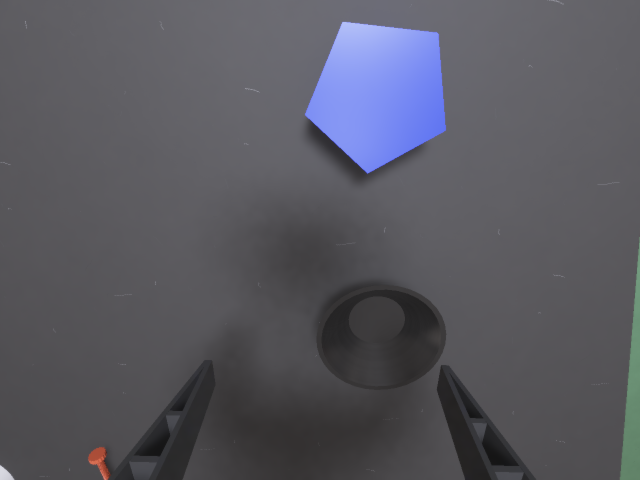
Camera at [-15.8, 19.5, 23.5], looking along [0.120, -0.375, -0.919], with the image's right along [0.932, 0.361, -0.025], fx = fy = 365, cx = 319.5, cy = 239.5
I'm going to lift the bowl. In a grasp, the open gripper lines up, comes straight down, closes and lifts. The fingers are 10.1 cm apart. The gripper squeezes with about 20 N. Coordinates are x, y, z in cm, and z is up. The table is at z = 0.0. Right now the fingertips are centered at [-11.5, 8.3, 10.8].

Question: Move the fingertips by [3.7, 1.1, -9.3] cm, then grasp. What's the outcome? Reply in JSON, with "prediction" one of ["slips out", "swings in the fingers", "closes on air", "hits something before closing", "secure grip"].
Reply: {"prediction": "slips out"}
